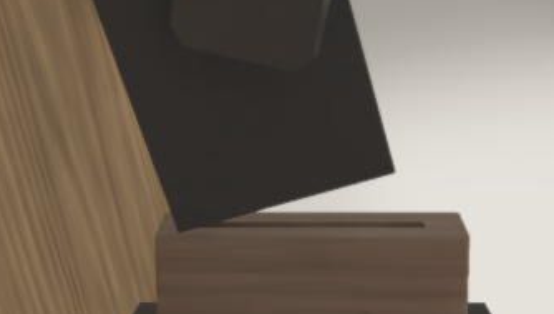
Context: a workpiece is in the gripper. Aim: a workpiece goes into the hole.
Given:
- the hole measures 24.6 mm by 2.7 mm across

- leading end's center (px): (286, 199)
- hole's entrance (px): (312, 224)
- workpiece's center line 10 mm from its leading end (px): (260, 116)
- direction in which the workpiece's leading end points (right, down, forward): [0.26, 0.85, 0.46]
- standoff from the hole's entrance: 4 mm
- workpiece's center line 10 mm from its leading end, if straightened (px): (286, 106)
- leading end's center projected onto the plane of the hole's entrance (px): (286, 234)
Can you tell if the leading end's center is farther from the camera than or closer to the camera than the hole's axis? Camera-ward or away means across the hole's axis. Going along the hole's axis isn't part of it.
closer
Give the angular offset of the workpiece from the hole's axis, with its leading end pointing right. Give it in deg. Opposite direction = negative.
+15.4
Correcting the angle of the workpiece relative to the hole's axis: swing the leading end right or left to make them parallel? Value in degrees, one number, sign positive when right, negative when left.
-15.4
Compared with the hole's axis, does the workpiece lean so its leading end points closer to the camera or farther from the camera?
farther
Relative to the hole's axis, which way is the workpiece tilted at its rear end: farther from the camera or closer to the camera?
closer
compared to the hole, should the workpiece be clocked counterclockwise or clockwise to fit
clockwise
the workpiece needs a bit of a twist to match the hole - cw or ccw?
cw
